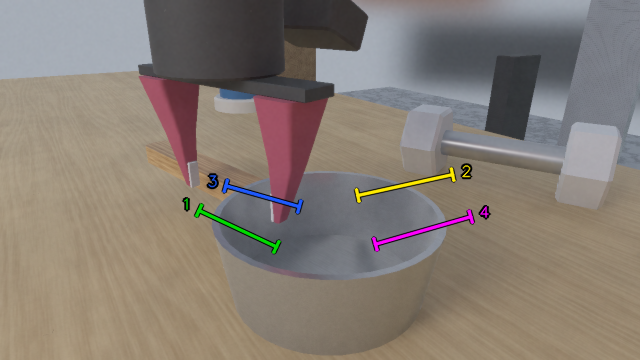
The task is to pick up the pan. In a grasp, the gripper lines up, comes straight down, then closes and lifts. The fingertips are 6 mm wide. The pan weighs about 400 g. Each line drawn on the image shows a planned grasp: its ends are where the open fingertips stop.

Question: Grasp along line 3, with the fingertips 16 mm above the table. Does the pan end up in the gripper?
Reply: No.
